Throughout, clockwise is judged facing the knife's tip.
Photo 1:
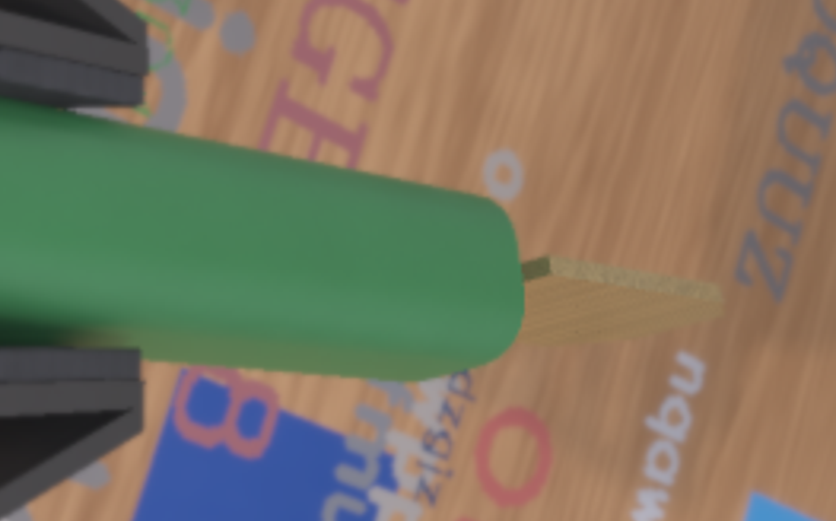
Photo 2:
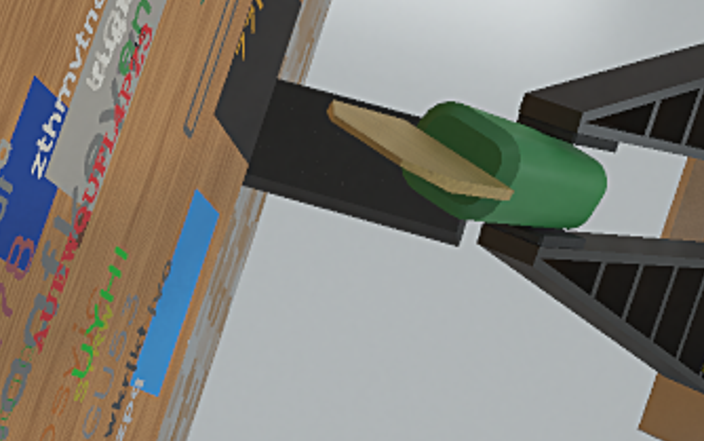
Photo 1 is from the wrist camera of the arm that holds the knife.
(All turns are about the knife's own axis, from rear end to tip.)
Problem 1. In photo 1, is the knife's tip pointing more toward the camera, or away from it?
Away
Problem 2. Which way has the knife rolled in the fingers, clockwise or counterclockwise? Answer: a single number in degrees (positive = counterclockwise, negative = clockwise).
-13
